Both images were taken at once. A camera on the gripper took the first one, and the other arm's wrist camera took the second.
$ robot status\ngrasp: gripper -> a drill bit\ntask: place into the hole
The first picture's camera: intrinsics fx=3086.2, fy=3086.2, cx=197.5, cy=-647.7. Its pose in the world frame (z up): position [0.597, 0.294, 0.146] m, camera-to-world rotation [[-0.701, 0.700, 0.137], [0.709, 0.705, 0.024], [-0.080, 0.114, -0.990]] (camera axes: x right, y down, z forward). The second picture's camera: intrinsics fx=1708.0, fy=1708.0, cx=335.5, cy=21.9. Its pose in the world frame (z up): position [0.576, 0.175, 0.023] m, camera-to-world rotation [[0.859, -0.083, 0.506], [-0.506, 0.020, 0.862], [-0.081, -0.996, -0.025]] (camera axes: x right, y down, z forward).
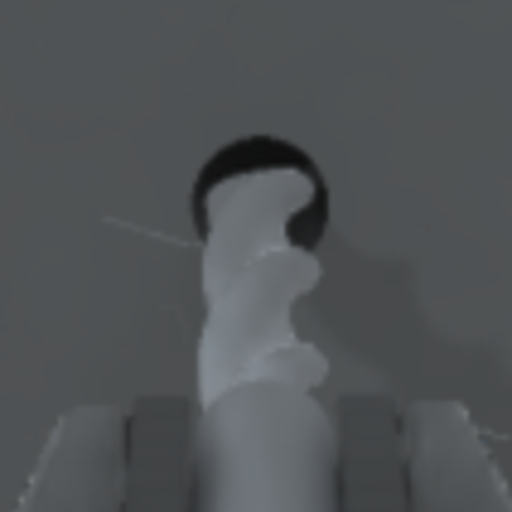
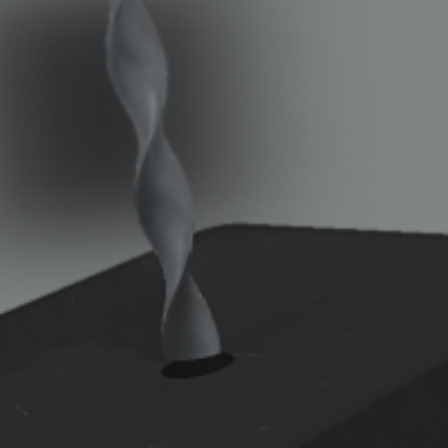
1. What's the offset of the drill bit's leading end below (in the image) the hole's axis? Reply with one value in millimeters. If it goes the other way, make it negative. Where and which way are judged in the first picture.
-1

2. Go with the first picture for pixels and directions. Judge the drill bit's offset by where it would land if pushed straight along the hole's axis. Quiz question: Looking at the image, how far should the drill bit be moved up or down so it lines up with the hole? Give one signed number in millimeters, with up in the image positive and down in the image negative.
-1 mm

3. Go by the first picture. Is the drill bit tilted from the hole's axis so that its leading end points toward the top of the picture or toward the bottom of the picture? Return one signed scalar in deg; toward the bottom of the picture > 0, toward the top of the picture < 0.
0
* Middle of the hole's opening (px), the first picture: (260, 205)
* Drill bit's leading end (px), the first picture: (260, 196)
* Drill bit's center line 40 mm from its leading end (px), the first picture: (264, 457)
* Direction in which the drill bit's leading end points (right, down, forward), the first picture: [0.02, 0.01, 1.00]
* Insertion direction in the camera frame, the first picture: [0.01, 0.01, 1.00]
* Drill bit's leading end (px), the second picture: (193, 355)
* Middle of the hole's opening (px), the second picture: (197, 364)
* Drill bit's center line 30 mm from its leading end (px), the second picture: (137, 67)
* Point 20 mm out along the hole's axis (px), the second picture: (161, 175)
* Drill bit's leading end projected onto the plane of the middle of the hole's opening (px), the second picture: (195, 367)
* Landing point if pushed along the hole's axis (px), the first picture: (259, 189)

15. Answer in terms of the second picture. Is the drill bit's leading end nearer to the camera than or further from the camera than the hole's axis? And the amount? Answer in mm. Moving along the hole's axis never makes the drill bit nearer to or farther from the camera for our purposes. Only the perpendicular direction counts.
Nearer, 1 mm

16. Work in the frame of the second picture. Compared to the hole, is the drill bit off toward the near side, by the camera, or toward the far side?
Toward the near side, 1 mm.
